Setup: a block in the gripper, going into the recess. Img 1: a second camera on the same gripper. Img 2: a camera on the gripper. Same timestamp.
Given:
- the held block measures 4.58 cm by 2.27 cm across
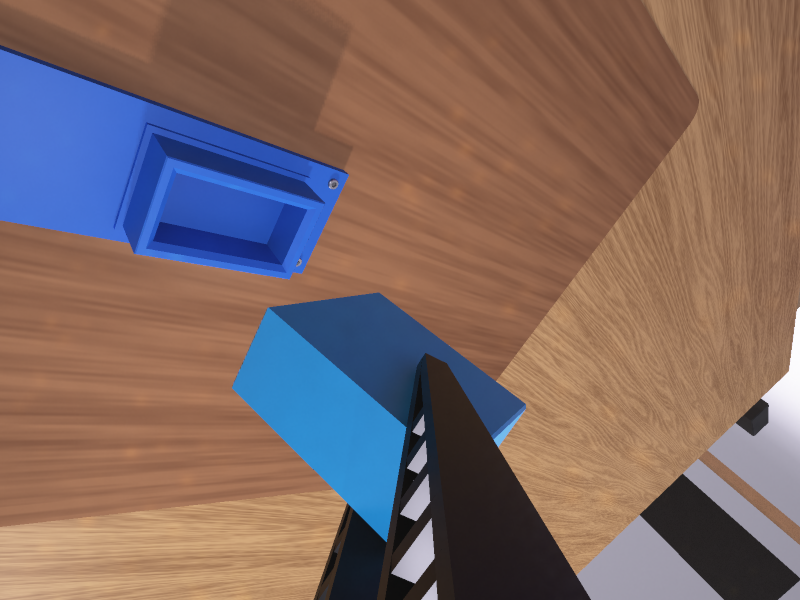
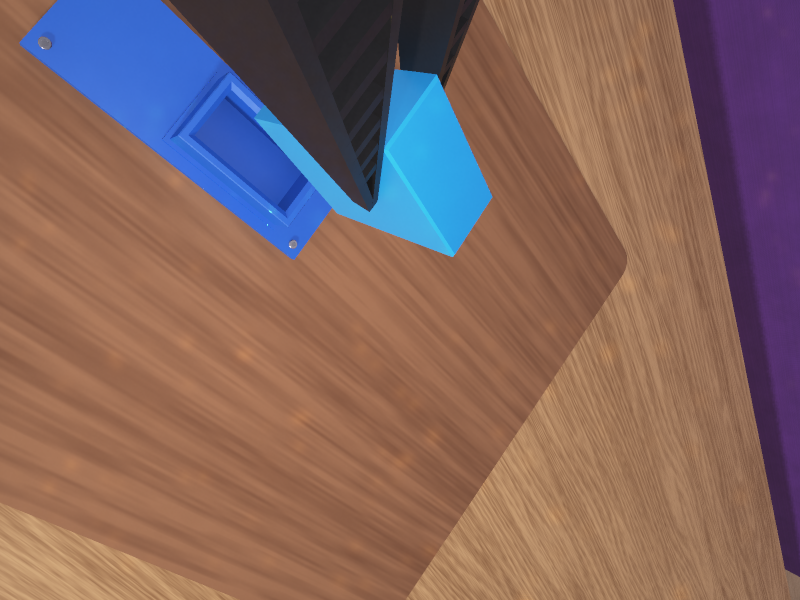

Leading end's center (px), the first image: (312, 333)
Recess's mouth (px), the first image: (237, 227)
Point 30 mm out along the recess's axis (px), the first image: (270, 275)
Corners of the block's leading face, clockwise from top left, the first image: (267, 307), (374, 293), (344, 350), (233, 382)
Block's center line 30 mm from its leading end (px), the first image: (397, 406)
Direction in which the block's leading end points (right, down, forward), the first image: [-0.74, -0.56, 0.37]
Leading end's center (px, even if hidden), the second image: (319, 143)
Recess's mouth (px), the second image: (261, 153)
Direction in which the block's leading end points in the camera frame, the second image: [-0.72, -0.35, 0.60]
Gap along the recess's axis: 58.8 mm
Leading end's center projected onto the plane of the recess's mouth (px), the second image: (261, 152)
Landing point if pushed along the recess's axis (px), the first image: (237, 226)

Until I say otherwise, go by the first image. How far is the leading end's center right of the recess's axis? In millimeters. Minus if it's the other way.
0.2

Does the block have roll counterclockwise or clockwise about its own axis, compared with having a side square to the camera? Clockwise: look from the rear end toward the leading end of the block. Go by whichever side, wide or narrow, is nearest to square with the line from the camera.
Counterclockwise

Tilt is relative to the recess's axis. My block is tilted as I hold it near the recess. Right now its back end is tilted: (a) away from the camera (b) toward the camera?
a

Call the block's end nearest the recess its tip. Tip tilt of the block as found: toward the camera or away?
As found, the tip is tilted 15.2° toward the camera.

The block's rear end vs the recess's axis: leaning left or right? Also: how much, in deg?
Right, 12.9°

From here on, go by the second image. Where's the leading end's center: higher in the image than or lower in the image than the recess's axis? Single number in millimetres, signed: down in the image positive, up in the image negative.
-0.3
